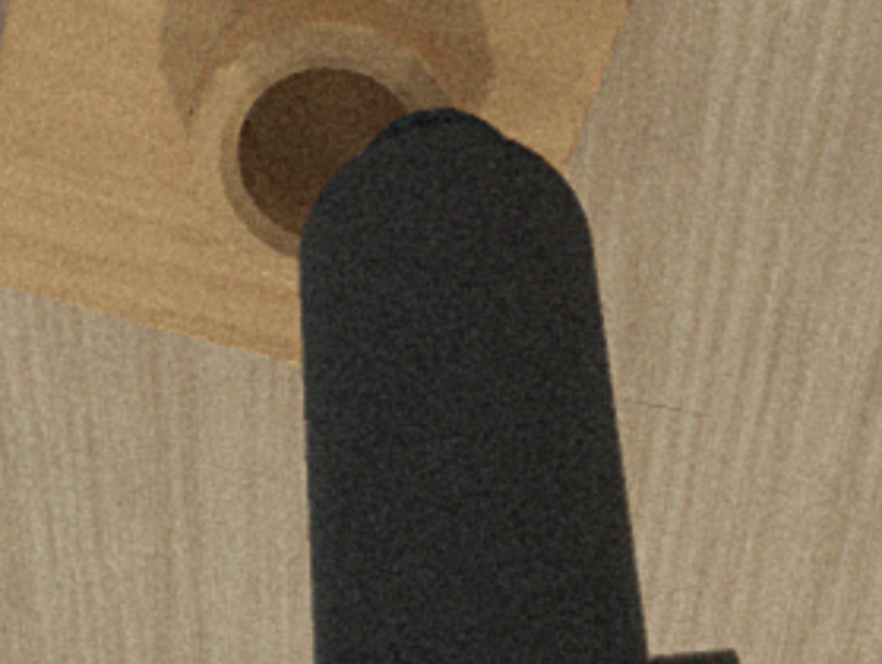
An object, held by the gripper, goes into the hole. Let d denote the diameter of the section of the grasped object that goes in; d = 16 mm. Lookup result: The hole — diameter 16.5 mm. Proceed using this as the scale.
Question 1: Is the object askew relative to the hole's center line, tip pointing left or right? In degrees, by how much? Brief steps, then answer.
Tip at [439, 188]
50 mm back along its center line: [467, 501]
If it were straight, that would be at [467, 501]
The difference has a component of 0.0 px right
At about 14.15 px/mm, that's 0.0 / 14.15 = 0.0 mm
Its rear end leans asin(0.0 / 50) = 0° that way
So: 0°
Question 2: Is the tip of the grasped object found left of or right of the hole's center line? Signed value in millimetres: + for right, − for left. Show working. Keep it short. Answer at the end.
Tip at [439, 188], hole at [329, 164]
Gap along the axis ≈ 0.1 mm
Pushed straight in, it lands at [439, 187]
Its miss has a component of 109.1 px right
Scale that way ≈ 11.14 px/mm
Offset = 109.1 / 11.14 = 9.8 mm
So: 9.8
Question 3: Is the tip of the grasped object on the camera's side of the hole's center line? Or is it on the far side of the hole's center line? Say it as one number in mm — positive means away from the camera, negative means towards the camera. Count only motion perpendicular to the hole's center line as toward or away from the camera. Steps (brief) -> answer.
Tip at [439, 188], hole at [329, 164]
Gap along the axis ≈ 0.1 mm
Pushed straight in, it lands at [439, 187]
Its miss has a component of 26.8 px away from the camera
Scale that way ≈ 10.54 px/mm
Offset = 26.8 / 10.54 = 2.5 mm
So: 2.5
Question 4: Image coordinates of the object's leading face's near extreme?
[438, 111]
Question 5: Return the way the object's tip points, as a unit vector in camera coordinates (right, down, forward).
[-0.04, -0.66, 0.75]
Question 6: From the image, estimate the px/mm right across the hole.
11.2
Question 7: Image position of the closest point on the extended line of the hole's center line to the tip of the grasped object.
[329, 165]
